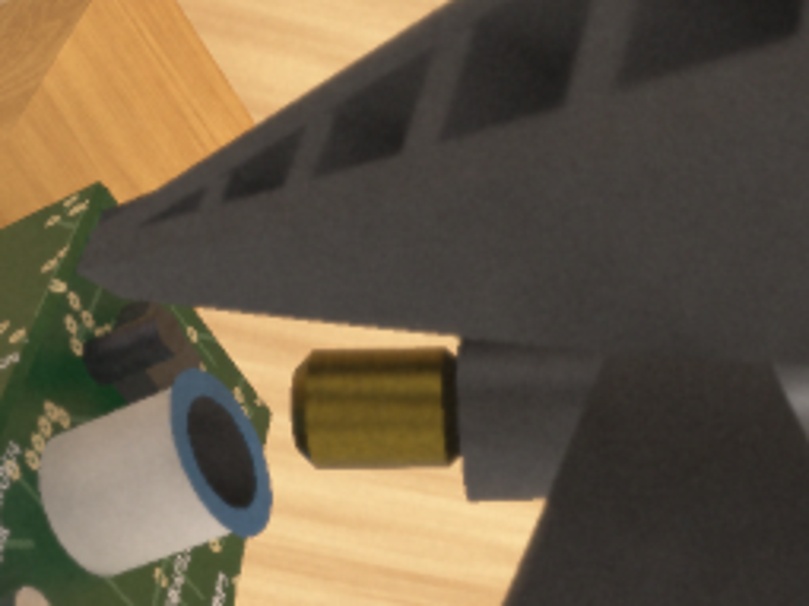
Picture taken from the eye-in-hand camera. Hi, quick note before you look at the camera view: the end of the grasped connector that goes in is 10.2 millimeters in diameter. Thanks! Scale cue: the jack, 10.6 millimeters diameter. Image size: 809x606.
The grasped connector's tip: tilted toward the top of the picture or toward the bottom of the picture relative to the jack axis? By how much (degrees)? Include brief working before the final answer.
Tip at (298, 409)
30 mm back along its center line: (660, 398)
If it were straight, that would be at (623, 270)
The difference has a component of 134.9 px toward the bottom of the picture
At about 12.34 px/mm, that's 134.9 / 12.34 = 10.9 mm
Its tail end leans asin(10.9 / 30) = 21° that way, so its tip points toward the top of the picture
Answer: Up, 21°

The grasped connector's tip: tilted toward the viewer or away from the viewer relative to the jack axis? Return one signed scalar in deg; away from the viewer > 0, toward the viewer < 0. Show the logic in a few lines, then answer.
If it were straight, the grasped connector would be seen about 66° from end-on
It's seen about 79° from end-on
Its tail end leans 79 - 66 = 13° away from the viewer, so its tip points toward the viewer
Answer: -13

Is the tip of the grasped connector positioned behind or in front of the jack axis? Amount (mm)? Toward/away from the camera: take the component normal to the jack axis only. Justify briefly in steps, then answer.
Tip at (298, 409), jack at (222, 452)
Gap along the axis ≈ 9.2 mm
Pushed straight in, it lands at (207, 445)
Its miss has a component of 10.9 px toward the viewer
Scale that way ≈ 5.23 px/mm
Offset = 10.9 / 5.23 = 2.1 mm
Answer: In front, 2.1 mm

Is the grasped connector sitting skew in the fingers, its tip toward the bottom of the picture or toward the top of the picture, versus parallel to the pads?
Up

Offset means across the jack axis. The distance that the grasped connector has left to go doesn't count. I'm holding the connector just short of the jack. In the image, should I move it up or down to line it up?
down

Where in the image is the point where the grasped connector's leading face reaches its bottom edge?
(299, 451)

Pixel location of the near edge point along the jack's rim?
(195, 463)

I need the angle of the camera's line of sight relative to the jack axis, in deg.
63°

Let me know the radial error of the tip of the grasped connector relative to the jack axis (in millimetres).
2.3 mm
